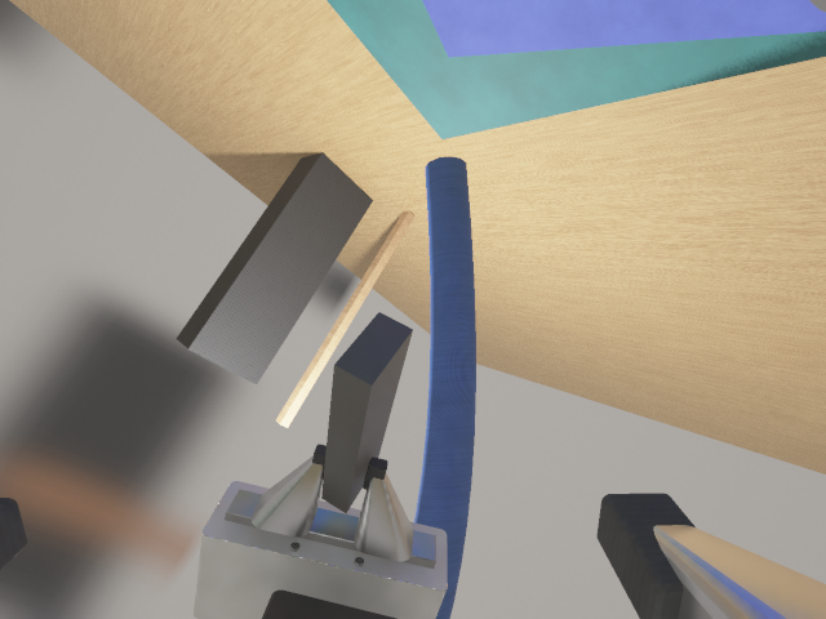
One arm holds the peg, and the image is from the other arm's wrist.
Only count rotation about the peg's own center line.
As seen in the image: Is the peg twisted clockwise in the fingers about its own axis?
Yes
